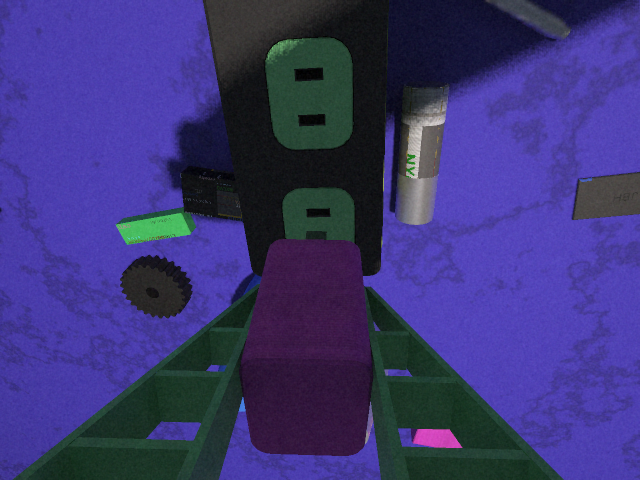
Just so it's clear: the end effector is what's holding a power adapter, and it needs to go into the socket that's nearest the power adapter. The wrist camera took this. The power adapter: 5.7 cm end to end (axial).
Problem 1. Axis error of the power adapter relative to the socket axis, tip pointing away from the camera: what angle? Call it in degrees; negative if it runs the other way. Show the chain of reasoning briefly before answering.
If it were straight, the power adapter would be seen about 32° from end-on
It's seen about 35° from end-on
Its tail end leans 35 - 32 = 3° away from the camera, so its tip points toward the camera
So: -3
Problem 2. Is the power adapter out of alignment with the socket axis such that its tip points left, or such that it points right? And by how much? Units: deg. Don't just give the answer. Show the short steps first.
Tip at (316, 249)
50 mm back along its center line: (308, 384)
If it were straight, that would be at (299, 376)
The difference has a component of 9.9 px right
At about 4.75 px/mm, that's 9.9 / 4.75 = 2.1 mm
Its tail end leans asin(2.1 / 50) = 2° that way, so its tip points left
So: left, 2°
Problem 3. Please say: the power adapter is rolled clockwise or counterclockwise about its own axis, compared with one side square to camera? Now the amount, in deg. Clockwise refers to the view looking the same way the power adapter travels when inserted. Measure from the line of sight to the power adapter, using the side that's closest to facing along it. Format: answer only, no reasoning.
counterclockwise, 3°
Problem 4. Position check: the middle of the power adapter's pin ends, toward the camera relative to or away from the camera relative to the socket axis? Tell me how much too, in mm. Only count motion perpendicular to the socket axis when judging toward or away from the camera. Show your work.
Tip at (316, 249), socket at (319, 229)
Gap along the axis ≈ 13.1 mm
Pushed straight in, it lands at (319, 229)
Its miss has a component of 0.3 px away from the camera
Scale that way ≈ 2.49 px/mm
Offset = 0.3 / 2.49 = 0.1 mm
So: away, 0.1 mm
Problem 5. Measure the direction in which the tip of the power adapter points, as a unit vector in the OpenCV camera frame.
[0.03, -0.55, 0.83]
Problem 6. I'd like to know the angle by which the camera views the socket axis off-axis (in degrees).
29°
